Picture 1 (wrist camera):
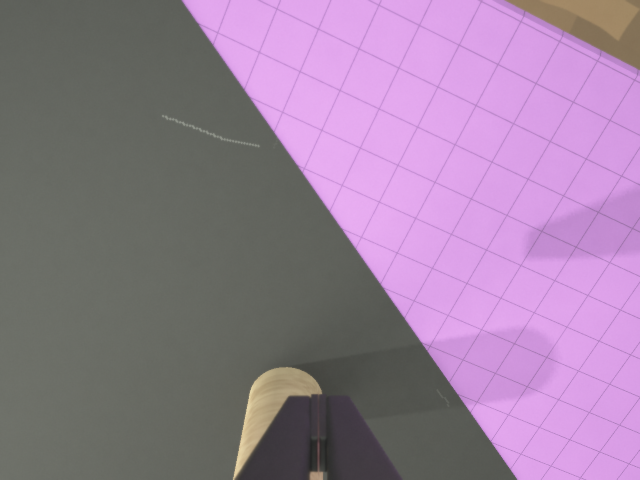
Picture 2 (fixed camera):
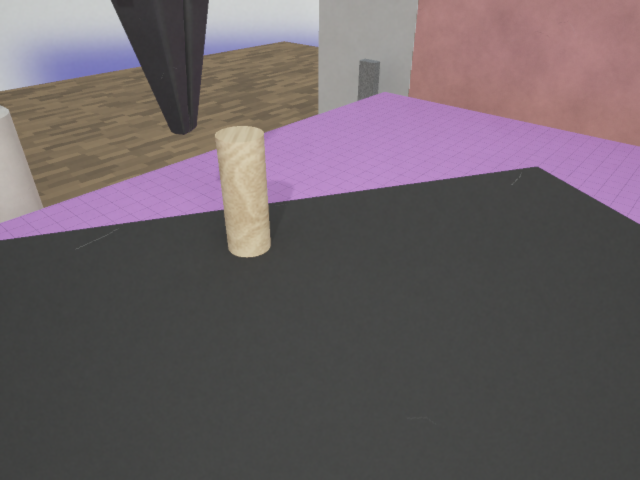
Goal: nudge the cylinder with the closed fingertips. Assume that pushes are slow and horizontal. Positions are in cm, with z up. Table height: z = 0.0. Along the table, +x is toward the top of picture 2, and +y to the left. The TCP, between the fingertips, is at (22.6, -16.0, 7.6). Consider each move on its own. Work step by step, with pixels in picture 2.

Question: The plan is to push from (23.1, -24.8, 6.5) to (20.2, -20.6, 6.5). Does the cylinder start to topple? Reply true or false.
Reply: Center of mass: (244, 193)
Path: (313, 143) to (248, 159)
The push is 6.5 cm up, and the edge of the base is 1.5 cm past the center of mass.
Tipping takes table friction over about 0.2, and most tables have more.
Answer: true

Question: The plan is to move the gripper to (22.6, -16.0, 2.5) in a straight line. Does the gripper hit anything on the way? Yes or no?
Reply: Path of the gripper's tip: (184, 131) to (194, 197)
Height above the table: 7.6 cm to 2.5 cm
Nothing is in the way.
Answer: No
